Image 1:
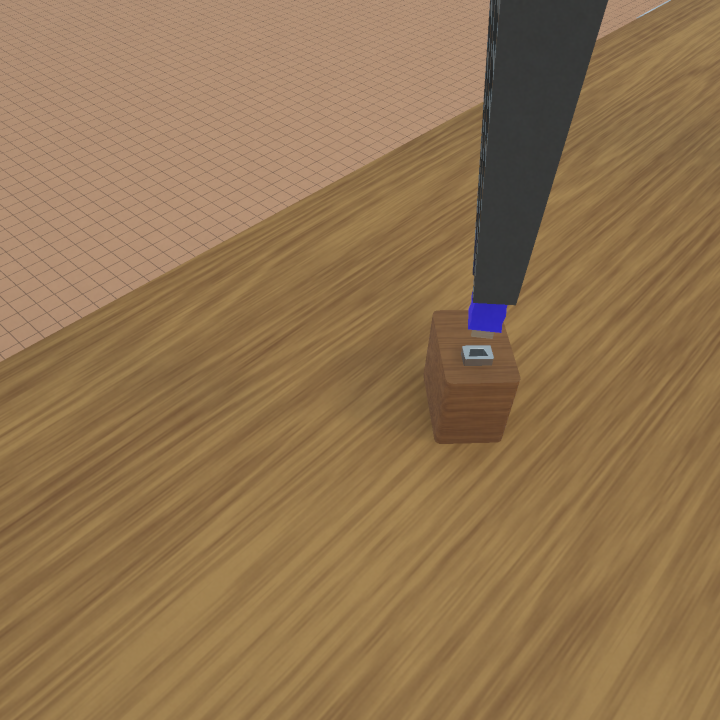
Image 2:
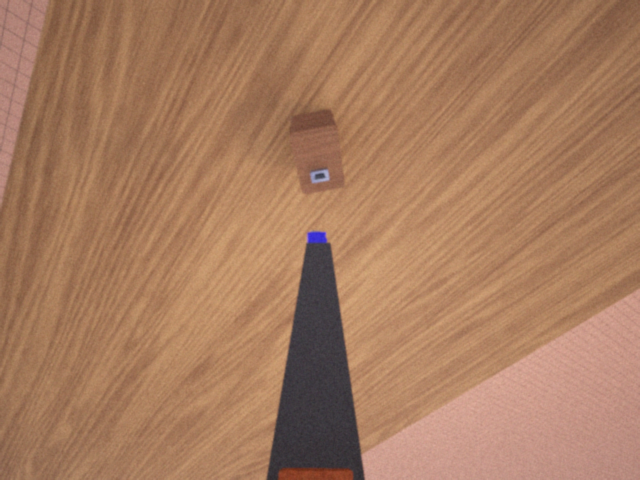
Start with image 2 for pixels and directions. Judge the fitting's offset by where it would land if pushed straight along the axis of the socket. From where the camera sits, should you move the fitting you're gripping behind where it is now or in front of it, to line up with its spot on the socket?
In front
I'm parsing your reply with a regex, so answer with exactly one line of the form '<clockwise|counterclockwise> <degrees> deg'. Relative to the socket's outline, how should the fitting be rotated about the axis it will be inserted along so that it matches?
counterclockwise 10 deg
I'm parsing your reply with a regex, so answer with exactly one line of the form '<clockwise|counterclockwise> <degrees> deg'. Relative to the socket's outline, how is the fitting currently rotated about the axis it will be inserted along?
clockwise 10 deg
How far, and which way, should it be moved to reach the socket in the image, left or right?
5.7 mm right
